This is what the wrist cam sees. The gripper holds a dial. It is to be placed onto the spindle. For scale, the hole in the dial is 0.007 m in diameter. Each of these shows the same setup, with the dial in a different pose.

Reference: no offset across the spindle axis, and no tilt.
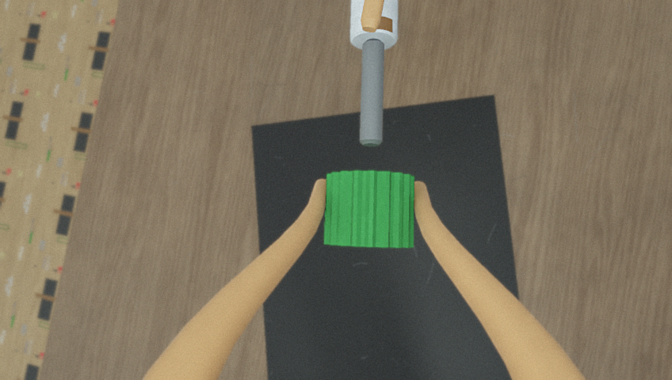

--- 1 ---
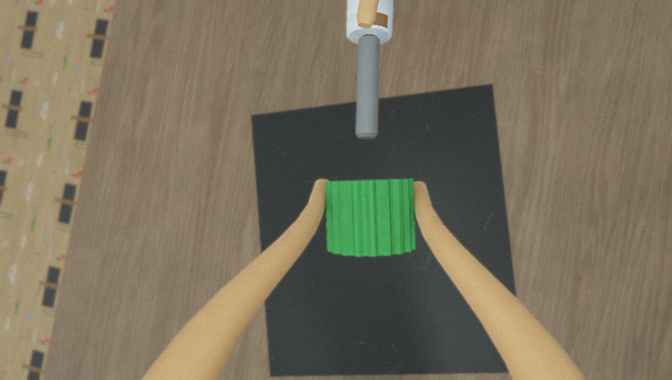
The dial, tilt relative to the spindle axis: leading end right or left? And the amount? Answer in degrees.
Left, 3 degrees

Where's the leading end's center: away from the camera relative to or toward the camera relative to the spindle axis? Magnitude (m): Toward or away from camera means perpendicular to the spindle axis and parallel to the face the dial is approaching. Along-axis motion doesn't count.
Toward, 0.0046 m
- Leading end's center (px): (368, 180)
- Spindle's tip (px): (366, 137)
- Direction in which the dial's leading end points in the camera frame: [-0.04, -1.00, -0.02]

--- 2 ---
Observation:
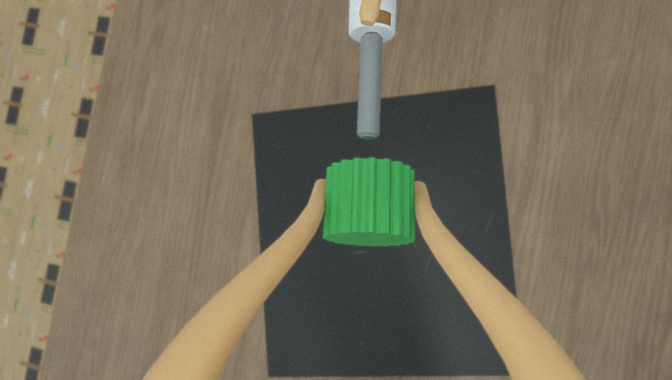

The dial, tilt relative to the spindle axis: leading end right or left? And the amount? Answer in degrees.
Left, 1 degree

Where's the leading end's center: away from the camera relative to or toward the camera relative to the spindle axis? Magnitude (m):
Toward, 0.0014 m
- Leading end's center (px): (369, 172)
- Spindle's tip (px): (368, 137)
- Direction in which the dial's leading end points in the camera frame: [0.04, -0.96, 0.28]

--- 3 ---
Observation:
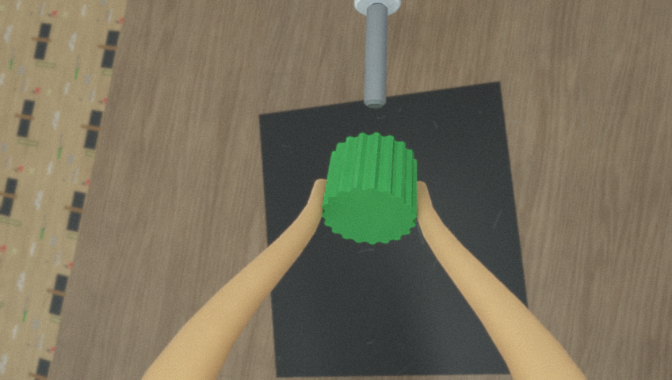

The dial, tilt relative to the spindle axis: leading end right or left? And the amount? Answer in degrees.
Right, 3 degrees

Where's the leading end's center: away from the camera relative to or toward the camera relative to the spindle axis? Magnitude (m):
Away, 0.0001 m
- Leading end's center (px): (373, 164)
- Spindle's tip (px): (374, 105)
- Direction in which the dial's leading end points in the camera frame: [0.12, -0.76, 0.64]

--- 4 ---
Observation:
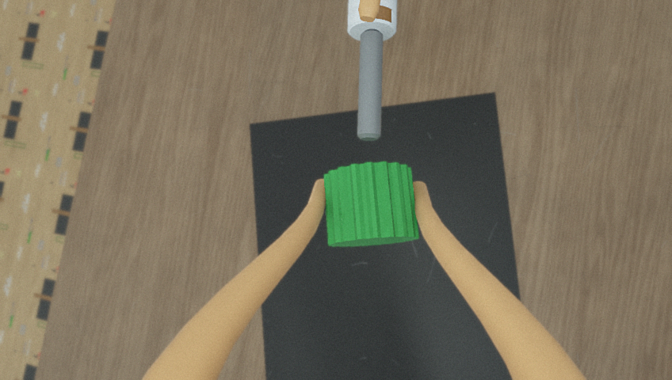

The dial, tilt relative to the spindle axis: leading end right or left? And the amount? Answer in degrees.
Left, 7 degrees

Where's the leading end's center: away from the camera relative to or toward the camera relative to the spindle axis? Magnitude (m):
Away, 0.0049 m
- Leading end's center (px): (367, 173)
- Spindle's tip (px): (368, 139)
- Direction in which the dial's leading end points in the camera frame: [-0.07, -0.97, 0.22]

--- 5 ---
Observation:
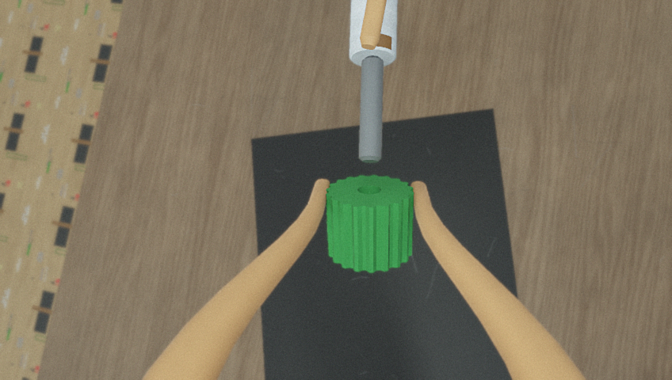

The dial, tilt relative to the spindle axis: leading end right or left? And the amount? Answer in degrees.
Left, 2 degrees

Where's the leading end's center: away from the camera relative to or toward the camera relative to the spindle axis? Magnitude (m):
0.0000 m
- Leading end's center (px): (369, 189)
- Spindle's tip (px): (370, 161)
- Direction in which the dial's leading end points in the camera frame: [-0.03, -0.93, -0.35]

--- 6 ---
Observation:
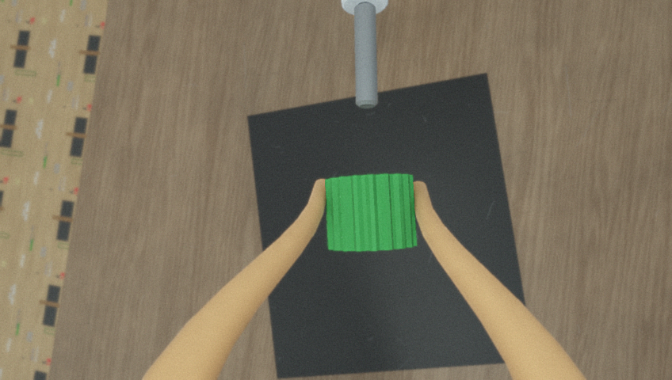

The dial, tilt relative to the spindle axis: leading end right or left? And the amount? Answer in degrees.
Left, 2 degrees

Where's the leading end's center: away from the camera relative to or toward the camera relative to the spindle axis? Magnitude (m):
Toward, 0.0015 m
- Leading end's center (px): (368, 178)
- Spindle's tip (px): (366, 106)
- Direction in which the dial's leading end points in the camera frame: [-0.05, -1.00, 0.06]

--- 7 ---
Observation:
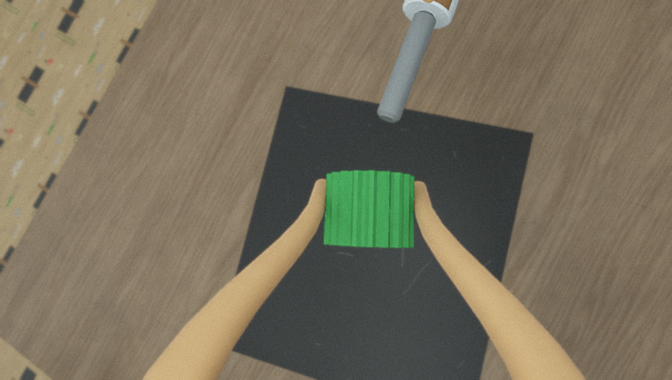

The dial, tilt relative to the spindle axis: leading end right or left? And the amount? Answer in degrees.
Left, 19 degrees

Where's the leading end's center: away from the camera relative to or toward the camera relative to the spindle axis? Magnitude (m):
Away, 0.0086 m
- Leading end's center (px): (370, 176)
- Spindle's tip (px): (387, 119)
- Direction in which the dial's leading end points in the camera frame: [0.03, -0.99, 0.11]
